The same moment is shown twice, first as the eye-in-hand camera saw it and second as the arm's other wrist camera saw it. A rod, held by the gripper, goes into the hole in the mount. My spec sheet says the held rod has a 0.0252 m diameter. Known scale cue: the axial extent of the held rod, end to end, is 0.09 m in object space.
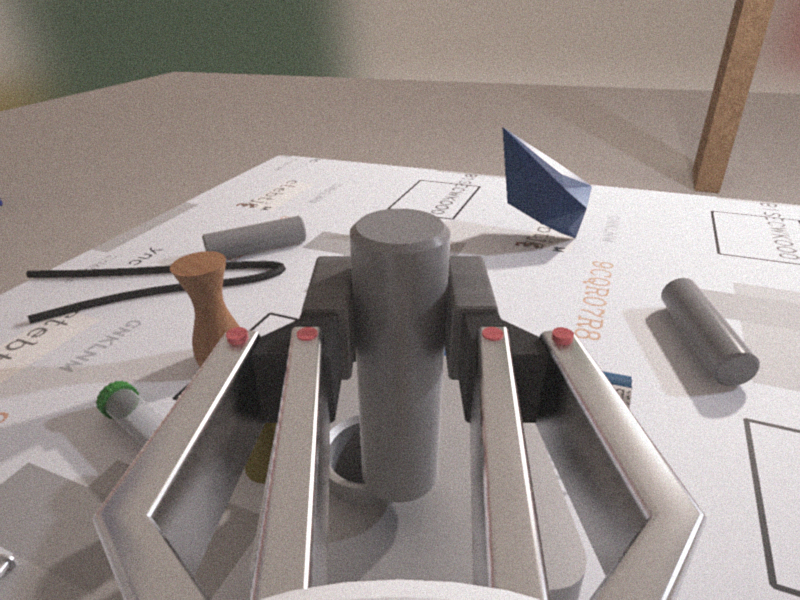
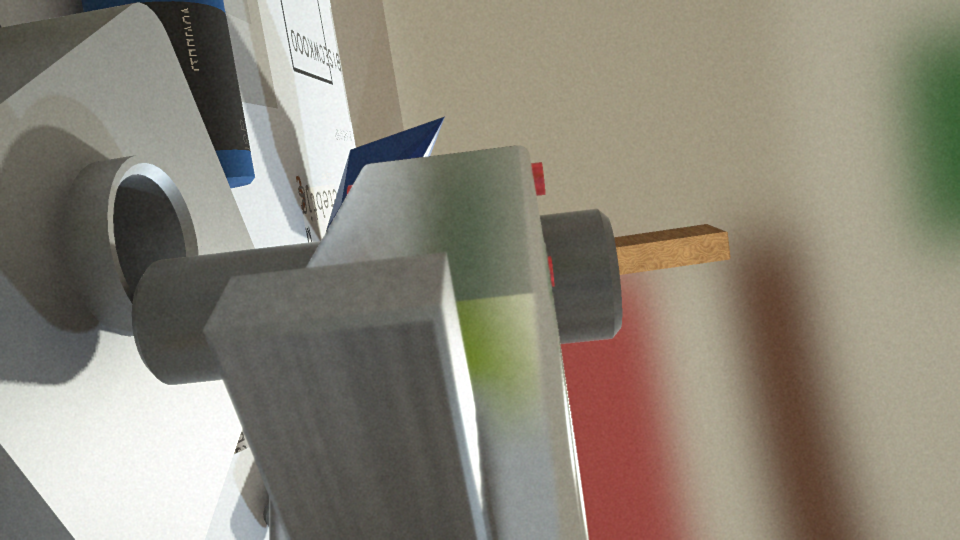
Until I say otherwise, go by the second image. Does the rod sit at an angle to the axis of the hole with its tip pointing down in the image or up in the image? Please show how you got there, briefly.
Tip at (161, 323)
50 mm back along its center line: (406, 295)
If it were straight, that would be at (404, 288)
The difference has a component of 7.8 px down in the image
At about 5.11 px/mm, that's 7.8 / 5.11 = 1.5 mm
Its back end leans asin(1.5 / 50) = 2° that way, so its tip points up in the image
Answer: Up
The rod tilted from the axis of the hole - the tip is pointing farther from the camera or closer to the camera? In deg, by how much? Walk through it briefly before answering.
Tip at (161, 323)
50 mm back along its center line: (406, 295)
If it were straight, that would be at (404, 288)
The difference has a component of 1.0 px farther from the camera
At about 1.03 px/mm, that's 1.0 / 1.03 = 1.0 mm
Its back end leans asin(1.0 / 50) = 1° that way, so its tip points closer to the camera
Answer: 1° closer
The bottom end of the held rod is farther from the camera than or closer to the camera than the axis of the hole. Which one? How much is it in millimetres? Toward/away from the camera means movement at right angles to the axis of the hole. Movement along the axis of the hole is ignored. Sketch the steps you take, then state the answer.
The second image: tip at (161, 323), hole at (160, 242)
The first image: tip at (399, 474), hole at (368, 446)
Let g be the gap along the axis, d the offset away from the second image's camera, and s the offset downward in the second image
s ≈ 16.2 mm
In the second image it looks -2.7 mm out along the axis: 0.89 g + 0.46 d - 0.03 s = -2.7
In the first image it looks 9.7 mm across the axis (right is positive): 0.58 d + 0.81 s = 9.7
Solving: g = 0.6 mm, d = -5.9 mm
Answer: 5.9 mm closer
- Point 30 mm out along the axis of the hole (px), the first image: (362, 381)
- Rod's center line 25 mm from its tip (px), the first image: (399, 419)
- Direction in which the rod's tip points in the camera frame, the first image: [0.00, 0.85, 0.52]
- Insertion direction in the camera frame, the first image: [0.04, 0.85, 0.52]
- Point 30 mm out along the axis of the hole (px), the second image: (299, 221)
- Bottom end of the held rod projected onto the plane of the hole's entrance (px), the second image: (158, 323)
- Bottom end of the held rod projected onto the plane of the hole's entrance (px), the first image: (400, 475)
